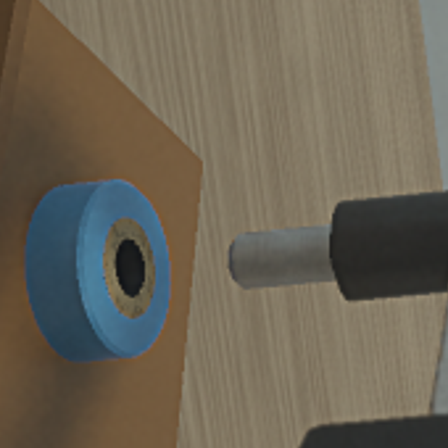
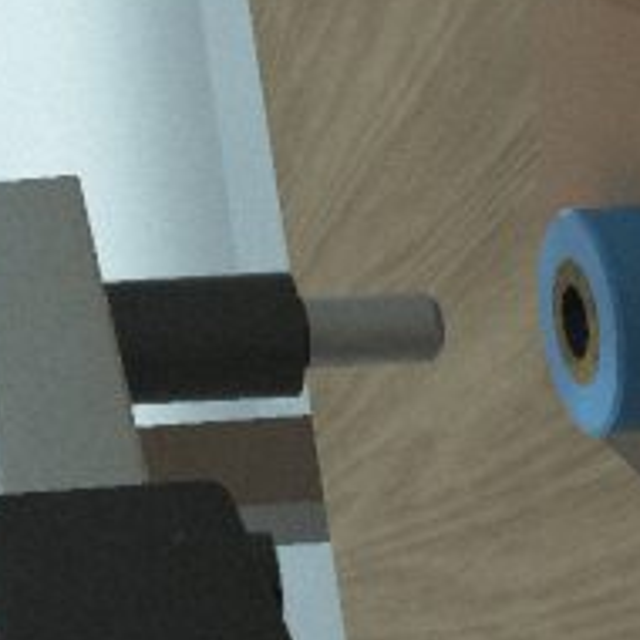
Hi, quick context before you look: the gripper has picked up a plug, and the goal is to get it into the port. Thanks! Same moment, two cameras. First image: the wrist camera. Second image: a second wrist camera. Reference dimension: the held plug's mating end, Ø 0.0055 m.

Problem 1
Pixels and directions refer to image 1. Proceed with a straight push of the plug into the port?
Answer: Yes. It's lined up and straight, so guide it straight in.
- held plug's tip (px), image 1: [235, 262]
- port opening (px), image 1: [130, 267]
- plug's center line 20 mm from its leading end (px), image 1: [438, 242]
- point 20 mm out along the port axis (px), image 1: [329, 247]
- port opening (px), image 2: [575, 322]
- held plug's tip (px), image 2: [437, 326]
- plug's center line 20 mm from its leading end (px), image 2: [174, 340]
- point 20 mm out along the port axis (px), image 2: [310, 341]
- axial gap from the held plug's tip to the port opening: 10.4 mm
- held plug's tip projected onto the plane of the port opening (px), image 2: [576, 316]
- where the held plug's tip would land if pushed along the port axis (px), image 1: [132, 272]
